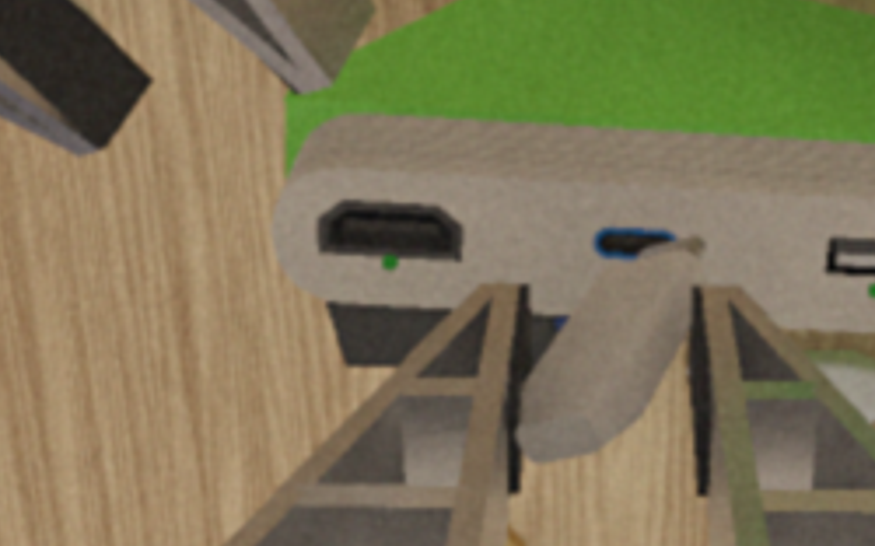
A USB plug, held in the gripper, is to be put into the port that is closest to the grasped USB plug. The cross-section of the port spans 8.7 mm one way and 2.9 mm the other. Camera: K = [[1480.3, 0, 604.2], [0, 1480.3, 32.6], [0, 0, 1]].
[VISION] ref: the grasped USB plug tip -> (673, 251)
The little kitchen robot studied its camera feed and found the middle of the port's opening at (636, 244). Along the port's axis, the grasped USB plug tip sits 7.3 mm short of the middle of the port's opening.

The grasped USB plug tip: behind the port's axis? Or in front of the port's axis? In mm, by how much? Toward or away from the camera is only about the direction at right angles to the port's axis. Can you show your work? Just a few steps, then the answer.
Leading end at (673, 251), port at (636, 244)
Gap along the axis ≈ 7.3 mm
Pushed straight in, it lands at (671, 218)
Its miss has a component of 24.0 px toward the viewer
Scale that way ≈ 7.56 px/mm
Offset = 24.0 / 7.56 = 3.2 mm
Answer: 3.2 mm in front
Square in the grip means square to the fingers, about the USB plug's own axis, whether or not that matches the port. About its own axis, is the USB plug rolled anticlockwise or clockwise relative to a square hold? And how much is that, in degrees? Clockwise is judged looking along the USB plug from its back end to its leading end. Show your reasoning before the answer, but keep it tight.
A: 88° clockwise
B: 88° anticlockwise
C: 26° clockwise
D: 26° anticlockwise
Across its leading end, its midline runs from (669, 241) to (678, 261)
Square in the fingers, that would run from (673, 241) to (673, 261)
So it's rolled about 26° anticlockwise
Answer: D
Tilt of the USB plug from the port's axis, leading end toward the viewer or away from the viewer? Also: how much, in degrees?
2° away
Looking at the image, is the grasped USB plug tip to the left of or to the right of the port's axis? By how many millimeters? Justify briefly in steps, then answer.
Leading end at (673, 251), port at (636, 244)
Gap along the axis ≈ 7.3 mm
Pushed straight in, it lands at (671, 218)
Its miss has a component of 36.4 px to the right
Scale that way ≈ 8.65 px/mm
Offset = 36.4 / 8.65 = 4.2 mm
Answer: 4.2 mm right
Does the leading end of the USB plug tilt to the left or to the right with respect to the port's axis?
right
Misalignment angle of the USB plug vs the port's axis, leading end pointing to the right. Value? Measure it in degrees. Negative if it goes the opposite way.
19
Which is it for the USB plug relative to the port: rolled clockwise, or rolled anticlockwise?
anticlockwise
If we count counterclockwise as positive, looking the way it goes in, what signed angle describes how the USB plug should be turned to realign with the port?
-29°
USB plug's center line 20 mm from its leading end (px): (615, 346)
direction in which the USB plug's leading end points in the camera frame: [0.33, -0.34, 0.88]
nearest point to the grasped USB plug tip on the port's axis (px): (636, 277)
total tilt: 19°
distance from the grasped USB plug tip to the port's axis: 5.3 mm
